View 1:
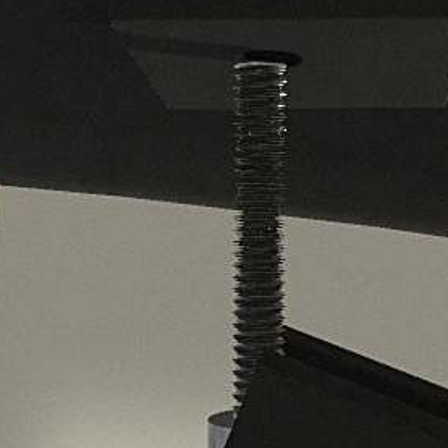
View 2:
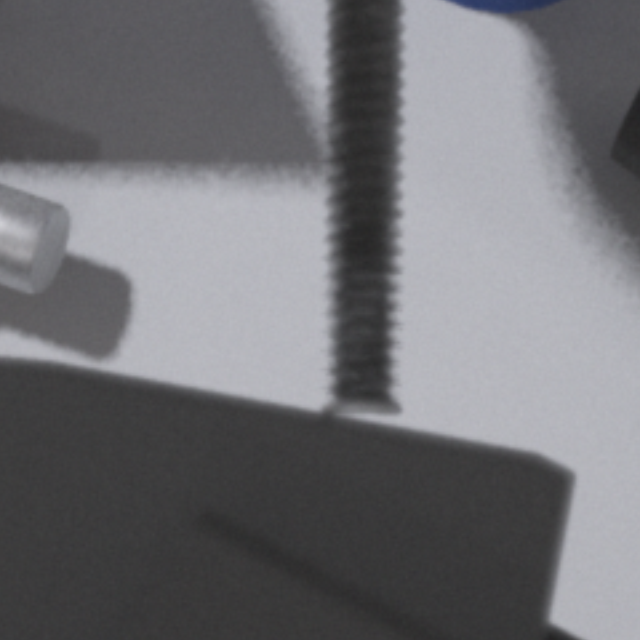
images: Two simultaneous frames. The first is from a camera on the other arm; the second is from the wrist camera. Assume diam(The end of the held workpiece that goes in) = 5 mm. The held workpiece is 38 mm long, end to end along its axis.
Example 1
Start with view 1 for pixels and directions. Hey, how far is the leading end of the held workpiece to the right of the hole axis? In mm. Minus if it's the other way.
-0.8

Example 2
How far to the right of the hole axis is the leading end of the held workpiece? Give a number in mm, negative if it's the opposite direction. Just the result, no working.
-0.8

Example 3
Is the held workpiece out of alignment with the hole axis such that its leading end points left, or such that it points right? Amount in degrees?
0°

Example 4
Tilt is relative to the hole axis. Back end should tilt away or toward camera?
toward

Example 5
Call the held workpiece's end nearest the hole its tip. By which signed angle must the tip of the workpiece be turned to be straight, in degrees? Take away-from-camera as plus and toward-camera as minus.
+10°

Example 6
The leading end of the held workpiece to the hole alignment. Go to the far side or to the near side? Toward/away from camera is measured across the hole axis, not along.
far side

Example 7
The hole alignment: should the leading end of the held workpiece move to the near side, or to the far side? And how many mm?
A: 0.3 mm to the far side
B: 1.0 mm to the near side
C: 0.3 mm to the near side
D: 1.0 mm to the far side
D
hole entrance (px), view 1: (268, 59)
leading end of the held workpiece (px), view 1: (259, 62)
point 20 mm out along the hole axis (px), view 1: (269, 274)
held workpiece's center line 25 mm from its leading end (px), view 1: (259, 332)
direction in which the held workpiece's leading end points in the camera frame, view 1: [0.01, -1.00, -0.04]
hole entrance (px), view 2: (342, 419)
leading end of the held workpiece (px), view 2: (362, 413)
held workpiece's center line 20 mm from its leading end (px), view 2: (365, 76)
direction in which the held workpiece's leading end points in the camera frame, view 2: [-0.01, 1.00, -0.03]
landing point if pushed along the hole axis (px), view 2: (360, 422)
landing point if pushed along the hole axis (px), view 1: (259, 57)

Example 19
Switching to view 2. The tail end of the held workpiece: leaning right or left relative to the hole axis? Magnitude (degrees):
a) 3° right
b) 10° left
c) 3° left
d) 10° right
b

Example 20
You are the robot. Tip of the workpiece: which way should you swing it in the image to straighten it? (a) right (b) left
b
